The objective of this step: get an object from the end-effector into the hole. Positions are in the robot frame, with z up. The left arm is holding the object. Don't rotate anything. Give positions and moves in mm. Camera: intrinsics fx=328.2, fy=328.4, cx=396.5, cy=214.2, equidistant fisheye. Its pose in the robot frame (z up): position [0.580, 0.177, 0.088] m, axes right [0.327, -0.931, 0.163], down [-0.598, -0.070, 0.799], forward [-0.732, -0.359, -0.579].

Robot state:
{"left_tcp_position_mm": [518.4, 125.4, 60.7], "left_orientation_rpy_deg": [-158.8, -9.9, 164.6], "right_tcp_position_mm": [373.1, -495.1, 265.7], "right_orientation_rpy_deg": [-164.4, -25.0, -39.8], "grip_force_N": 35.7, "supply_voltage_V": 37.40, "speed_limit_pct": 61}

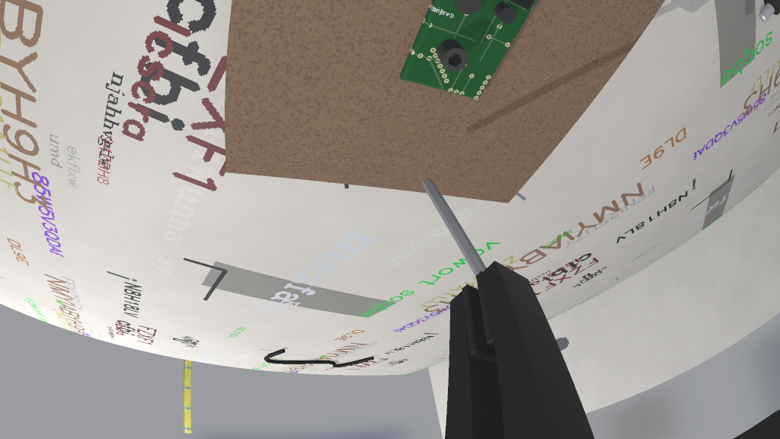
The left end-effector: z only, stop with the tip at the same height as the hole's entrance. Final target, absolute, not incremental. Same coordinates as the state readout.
[518.4, 125.4, 59.3]
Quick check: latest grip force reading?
35.7 N
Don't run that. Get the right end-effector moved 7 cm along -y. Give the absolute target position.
[373.1, -565.1, 265.7]
